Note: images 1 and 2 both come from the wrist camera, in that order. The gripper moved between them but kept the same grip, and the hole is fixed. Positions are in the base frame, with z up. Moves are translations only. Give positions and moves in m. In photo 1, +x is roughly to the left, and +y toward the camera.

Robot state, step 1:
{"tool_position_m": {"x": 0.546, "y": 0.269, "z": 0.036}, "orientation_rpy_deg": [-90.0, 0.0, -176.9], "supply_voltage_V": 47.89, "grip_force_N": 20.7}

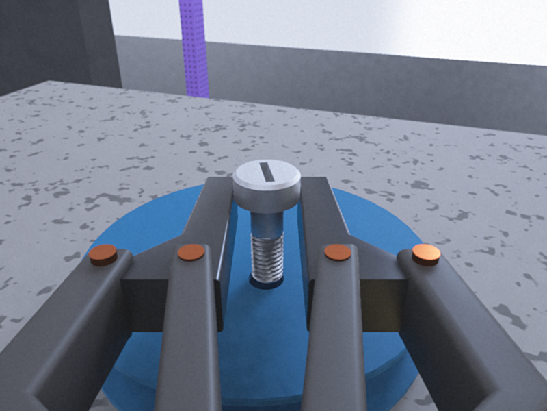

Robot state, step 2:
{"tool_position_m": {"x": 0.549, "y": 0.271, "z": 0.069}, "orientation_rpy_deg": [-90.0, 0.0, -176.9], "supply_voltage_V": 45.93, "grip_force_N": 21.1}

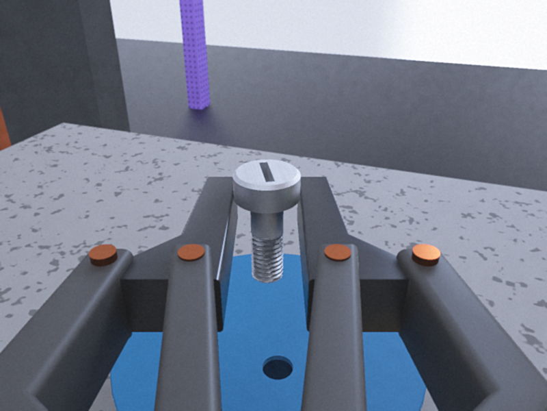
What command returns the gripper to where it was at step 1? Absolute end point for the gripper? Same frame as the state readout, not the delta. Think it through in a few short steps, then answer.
Now at {"x": 0.549, "y": 0.271, "z": 0.069}
Move by {"x": -0.003, "y": -0.002, "z": -0.033}
x: 0.549 - 0.003 = 0.546
y: 0.271 - 0.002 = 0.269
z: 0.069 - 0.033 = 0.036
Answer: {"x": 0.546, "y": 0.269, "z": 0.036}
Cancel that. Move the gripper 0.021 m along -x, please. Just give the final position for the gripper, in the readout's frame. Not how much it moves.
{"x": 0.528, "y": 0.271, "z": 0.069}
